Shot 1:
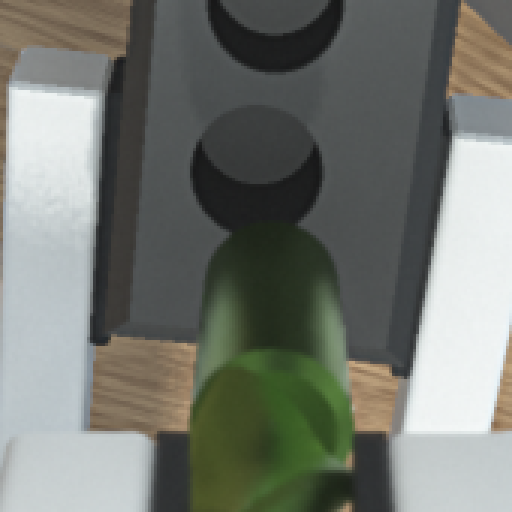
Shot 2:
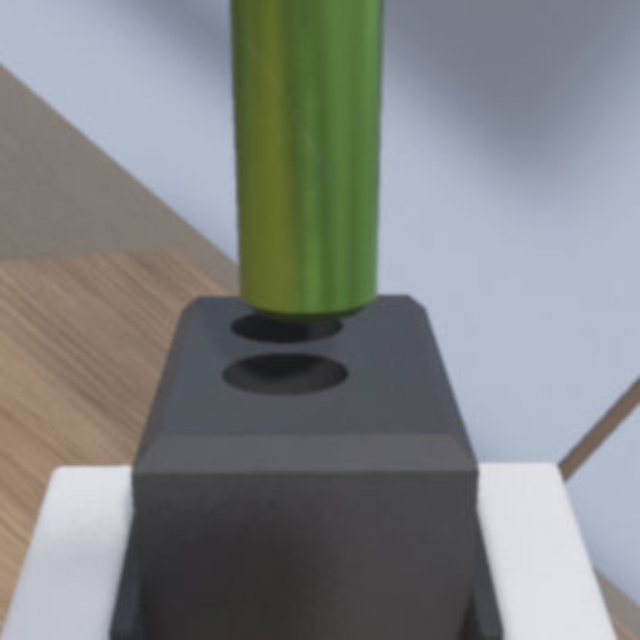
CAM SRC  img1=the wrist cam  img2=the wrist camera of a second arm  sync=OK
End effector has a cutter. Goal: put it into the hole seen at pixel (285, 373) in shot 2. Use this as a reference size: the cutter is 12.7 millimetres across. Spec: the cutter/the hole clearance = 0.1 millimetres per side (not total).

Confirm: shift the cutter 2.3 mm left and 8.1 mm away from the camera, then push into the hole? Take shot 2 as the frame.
Yes. It's already straight, so go ahead.
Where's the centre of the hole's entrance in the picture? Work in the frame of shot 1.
(256, 172)
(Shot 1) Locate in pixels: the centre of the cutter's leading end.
(271, 283)
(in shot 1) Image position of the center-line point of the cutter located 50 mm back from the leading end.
(271, 488)
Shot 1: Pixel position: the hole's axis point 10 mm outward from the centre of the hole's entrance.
(256, 198)
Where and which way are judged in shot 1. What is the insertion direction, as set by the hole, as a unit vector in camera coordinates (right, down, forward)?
[0.01, -0.43, 0.90]
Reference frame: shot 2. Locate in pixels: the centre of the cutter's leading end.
(308, 306)
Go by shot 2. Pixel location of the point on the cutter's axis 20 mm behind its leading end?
(307, 72)
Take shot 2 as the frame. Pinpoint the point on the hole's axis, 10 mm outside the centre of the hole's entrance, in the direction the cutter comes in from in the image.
(283, 276)
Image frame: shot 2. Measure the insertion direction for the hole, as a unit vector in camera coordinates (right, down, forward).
[0.01, 0.88, 0.47]
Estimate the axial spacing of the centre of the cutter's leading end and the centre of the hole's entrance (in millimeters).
9.3 mm
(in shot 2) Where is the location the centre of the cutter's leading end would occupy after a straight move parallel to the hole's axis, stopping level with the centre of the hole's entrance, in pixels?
(308, 401)
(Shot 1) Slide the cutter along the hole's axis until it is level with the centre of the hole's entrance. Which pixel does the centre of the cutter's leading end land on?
(271, 256)
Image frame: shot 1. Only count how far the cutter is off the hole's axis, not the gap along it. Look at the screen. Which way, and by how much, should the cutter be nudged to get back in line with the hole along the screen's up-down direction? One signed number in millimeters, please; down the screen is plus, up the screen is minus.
-8.3 mm
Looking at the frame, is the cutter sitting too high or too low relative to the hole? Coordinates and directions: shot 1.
Too low
